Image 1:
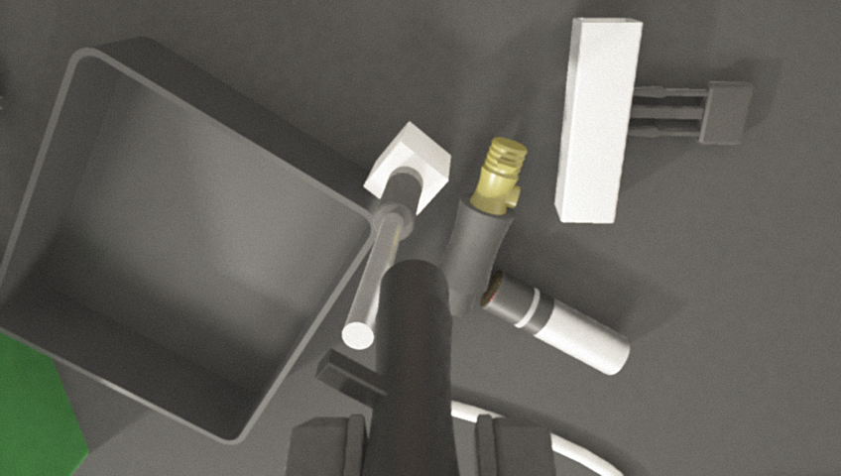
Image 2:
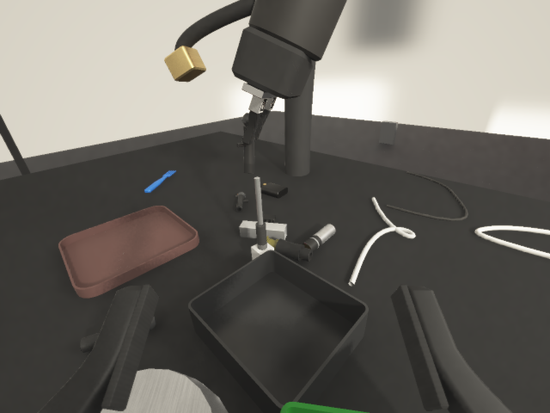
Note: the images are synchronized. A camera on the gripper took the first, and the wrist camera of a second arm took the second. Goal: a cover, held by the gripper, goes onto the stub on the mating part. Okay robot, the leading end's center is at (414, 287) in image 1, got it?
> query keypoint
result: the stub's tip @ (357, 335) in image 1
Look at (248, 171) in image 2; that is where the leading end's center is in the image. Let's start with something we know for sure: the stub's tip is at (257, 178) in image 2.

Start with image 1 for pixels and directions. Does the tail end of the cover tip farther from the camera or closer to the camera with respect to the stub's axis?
Farther
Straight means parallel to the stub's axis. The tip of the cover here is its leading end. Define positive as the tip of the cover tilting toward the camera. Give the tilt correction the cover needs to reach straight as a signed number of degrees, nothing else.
-3.1
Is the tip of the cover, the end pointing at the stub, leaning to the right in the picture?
No
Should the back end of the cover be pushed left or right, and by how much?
Left, 5.5°
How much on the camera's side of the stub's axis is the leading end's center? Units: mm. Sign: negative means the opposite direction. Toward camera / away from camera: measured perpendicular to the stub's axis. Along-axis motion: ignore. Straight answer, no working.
16
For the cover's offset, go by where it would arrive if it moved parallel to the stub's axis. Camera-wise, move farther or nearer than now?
Farther
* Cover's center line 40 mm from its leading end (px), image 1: (411, 451)
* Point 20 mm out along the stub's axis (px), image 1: (338, 399)
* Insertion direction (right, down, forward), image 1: [0.08, -0.41, 0.91]
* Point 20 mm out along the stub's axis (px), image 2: (255, 161)
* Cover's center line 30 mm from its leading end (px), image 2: (249, 146)
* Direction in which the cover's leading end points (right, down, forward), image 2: [-0.05, 0.91, 0.42]
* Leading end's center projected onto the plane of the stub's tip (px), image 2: (249, 173)
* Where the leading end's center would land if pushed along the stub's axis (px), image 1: (415, 282)
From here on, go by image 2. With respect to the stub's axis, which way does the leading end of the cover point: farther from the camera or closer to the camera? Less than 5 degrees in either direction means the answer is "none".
none
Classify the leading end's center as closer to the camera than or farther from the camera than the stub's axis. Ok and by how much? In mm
Farther, 16 mm
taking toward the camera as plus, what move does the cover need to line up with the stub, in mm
+16 mm
